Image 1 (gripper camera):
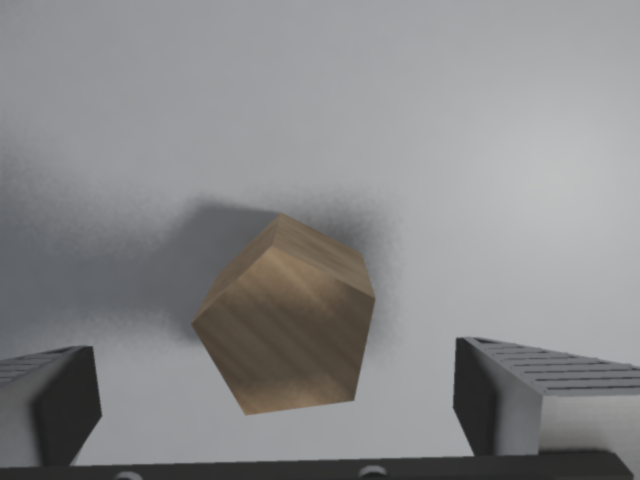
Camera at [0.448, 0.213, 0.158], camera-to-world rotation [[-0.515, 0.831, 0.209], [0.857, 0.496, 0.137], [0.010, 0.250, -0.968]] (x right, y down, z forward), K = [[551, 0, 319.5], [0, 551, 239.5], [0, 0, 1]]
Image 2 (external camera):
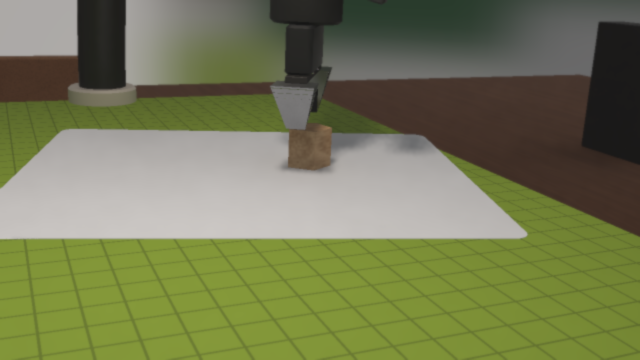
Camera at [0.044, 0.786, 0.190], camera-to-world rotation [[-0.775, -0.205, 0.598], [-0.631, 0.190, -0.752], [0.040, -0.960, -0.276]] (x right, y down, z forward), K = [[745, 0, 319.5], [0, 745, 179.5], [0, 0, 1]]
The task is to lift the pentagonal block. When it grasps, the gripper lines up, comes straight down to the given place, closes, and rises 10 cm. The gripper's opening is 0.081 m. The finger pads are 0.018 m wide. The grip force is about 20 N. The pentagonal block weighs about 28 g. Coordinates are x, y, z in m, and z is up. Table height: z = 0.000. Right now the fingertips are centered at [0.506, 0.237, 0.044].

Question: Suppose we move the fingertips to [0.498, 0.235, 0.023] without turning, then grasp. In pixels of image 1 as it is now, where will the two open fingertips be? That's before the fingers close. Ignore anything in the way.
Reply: [135, 316] and [443, 309]

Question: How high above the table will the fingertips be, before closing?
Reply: 0.023 m

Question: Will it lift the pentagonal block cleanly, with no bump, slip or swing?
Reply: Yes

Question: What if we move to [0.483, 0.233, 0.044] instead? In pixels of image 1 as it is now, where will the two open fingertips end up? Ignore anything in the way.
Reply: [126, 291] and [497, 283]
